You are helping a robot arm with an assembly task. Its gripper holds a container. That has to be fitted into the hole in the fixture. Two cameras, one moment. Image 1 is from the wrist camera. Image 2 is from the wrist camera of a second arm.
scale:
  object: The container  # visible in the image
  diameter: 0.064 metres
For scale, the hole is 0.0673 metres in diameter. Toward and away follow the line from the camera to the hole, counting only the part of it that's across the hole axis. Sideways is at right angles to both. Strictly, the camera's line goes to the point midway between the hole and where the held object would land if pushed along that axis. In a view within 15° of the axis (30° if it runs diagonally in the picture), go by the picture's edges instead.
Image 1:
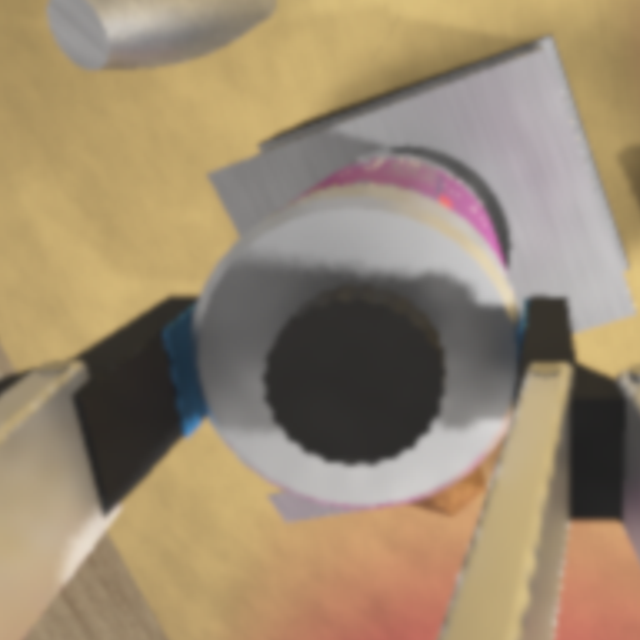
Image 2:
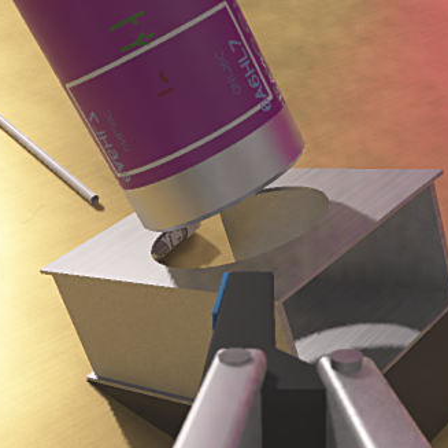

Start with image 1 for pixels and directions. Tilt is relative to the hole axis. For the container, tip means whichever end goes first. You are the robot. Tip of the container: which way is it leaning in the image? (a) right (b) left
b

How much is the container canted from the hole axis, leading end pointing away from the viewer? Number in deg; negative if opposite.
+11
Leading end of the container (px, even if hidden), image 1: (398, 253)
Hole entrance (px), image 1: (414, 243)
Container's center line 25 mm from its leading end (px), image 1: (393, 268)
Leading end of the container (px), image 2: (226, 187)
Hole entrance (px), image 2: (239, 224)
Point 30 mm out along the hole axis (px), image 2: (214, 146)
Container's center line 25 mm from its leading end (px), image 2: (192, 123)
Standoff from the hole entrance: 0.0155 m
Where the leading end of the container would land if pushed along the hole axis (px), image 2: (238, 227)
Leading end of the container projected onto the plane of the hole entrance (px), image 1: (407, 239)
